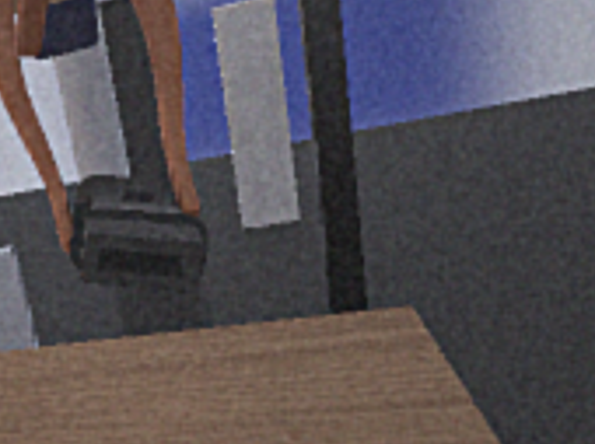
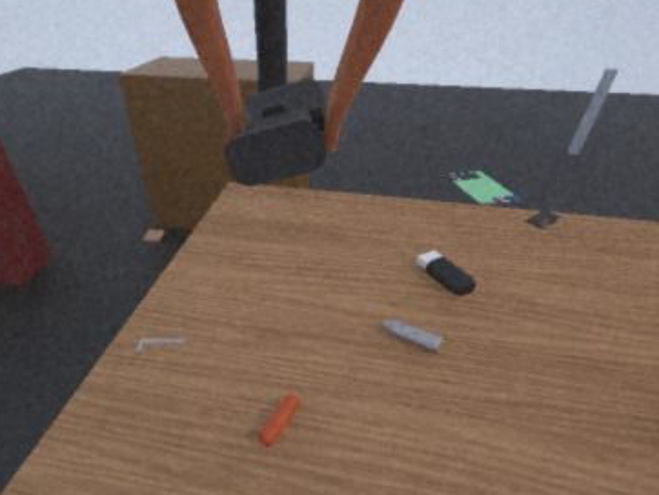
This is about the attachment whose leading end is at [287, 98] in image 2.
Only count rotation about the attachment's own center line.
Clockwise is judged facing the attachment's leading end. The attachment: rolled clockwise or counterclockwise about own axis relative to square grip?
clockwise

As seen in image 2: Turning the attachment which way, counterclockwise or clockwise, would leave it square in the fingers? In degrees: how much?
18.9° clockwise

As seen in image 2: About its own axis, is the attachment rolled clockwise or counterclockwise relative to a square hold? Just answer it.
counterclockwise

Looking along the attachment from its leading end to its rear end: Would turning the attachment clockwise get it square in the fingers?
no
